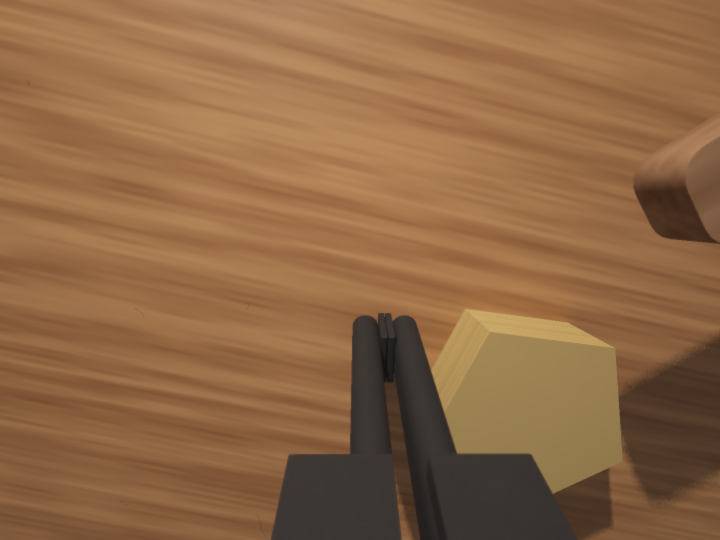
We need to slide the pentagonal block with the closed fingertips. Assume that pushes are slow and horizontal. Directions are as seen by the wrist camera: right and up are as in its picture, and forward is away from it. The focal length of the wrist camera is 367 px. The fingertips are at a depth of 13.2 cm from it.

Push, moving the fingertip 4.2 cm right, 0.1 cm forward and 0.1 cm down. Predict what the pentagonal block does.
It slides, and turns clockwise by about 30° (seen from above).

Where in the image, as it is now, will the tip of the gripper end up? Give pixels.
(500, 337)

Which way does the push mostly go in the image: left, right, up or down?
right

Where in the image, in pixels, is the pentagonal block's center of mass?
(516, 399)

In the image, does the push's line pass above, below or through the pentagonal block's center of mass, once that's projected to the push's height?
Above it
